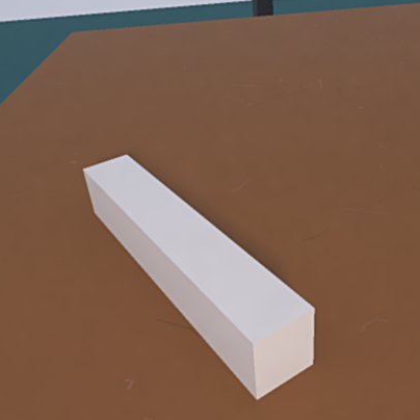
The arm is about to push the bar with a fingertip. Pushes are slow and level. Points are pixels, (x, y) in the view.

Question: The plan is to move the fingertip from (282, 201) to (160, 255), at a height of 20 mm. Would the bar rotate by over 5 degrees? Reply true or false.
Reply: true
